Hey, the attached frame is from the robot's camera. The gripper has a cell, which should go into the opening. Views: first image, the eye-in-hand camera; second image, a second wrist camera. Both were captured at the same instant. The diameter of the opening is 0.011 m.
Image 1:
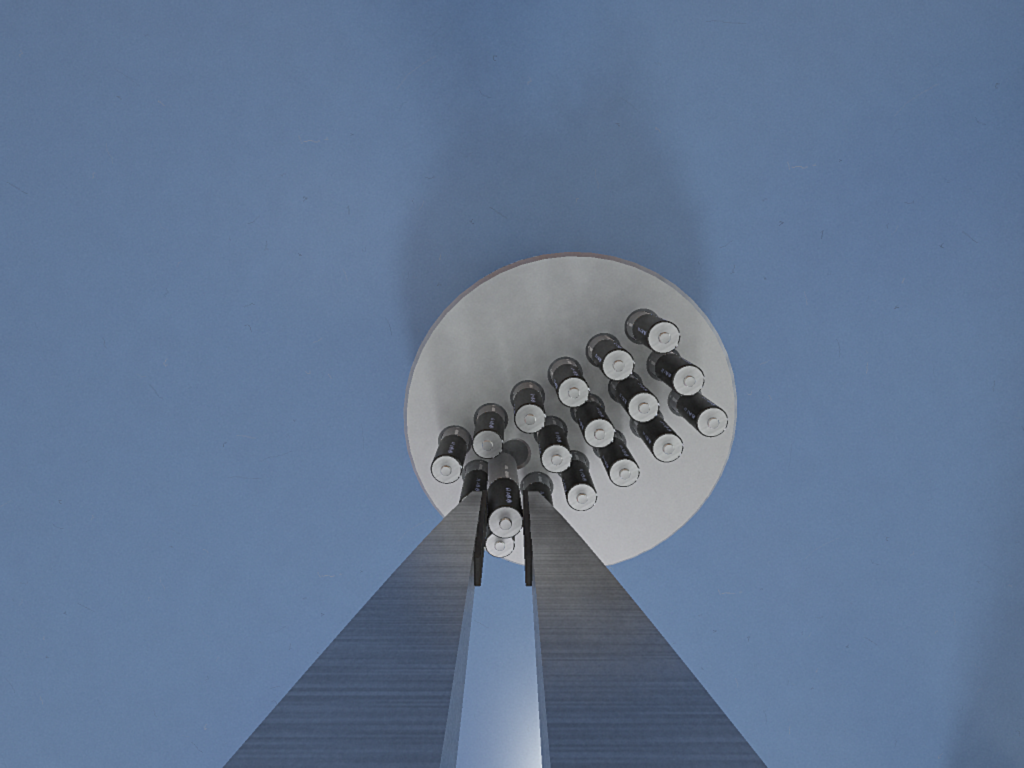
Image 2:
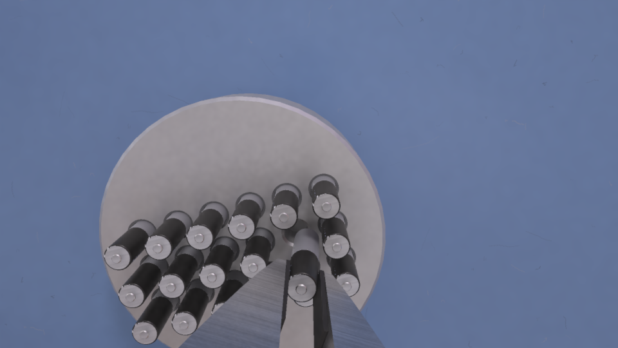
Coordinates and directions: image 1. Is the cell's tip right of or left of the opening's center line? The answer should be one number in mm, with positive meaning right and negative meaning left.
-4.4
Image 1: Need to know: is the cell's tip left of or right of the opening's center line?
left
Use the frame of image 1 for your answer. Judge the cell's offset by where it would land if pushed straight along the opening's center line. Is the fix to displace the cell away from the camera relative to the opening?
No
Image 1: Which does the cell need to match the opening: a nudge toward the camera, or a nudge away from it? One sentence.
It needs a nudge toward the camera.
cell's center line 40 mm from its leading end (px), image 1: (505, 515)
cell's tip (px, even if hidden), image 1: (502, 465)
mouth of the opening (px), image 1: (514, 453)
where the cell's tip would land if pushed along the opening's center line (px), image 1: (502, 457)
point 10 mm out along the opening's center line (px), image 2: (295, 240)
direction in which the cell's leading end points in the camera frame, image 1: [-0.04, -0.22, 0.98]
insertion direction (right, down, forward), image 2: [0.00, -0.21, 0.98]
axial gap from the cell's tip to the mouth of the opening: 8.4 mm
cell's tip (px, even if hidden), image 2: (306, 239)
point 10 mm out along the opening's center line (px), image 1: (514, 463)
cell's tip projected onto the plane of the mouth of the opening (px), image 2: (306, 233)
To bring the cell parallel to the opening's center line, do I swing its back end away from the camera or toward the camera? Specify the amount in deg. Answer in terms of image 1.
away, 1°
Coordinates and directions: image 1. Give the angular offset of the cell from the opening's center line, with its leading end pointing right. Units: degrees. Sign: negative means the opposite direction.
-2
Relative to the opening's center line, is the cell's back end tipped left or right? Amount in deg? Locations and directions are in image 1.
right, 2°
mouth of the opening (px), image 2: (296, 232)
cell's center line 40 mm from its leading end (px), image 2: (302, 282)
